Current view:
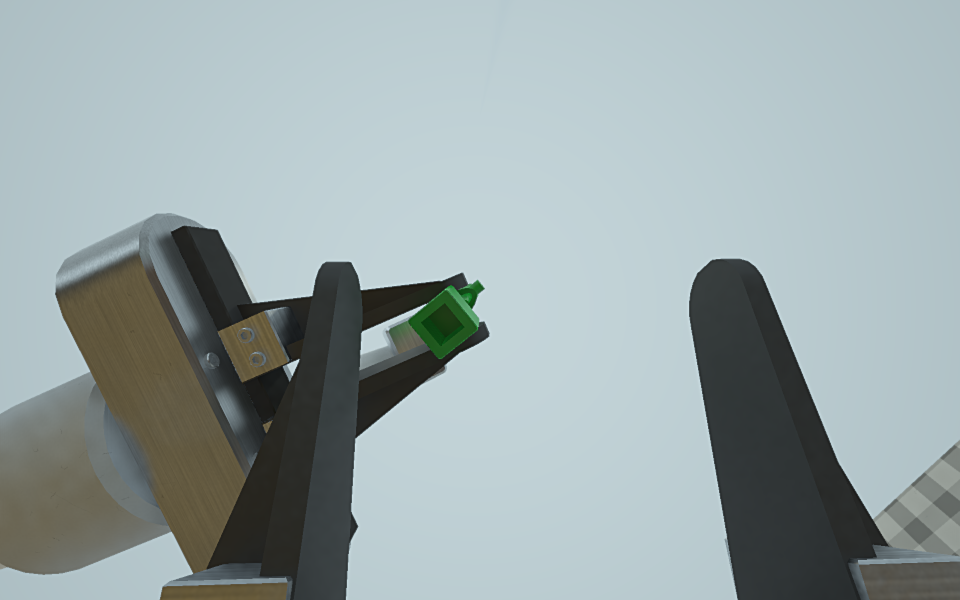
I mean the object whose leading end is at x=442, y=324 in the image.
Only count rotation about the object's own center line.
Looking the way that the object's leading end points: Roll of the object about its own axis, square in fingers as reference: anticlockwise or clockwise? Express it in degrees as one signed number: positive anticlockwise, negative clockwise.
-16

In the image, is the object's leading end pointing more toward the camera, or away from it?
toward

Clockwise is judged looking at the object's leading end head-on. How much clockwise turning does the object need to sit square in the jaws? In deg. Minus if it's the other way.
+16

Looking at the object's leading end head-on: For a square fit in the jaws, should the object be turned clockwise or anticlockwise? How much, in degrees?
clockwise, 16 deg
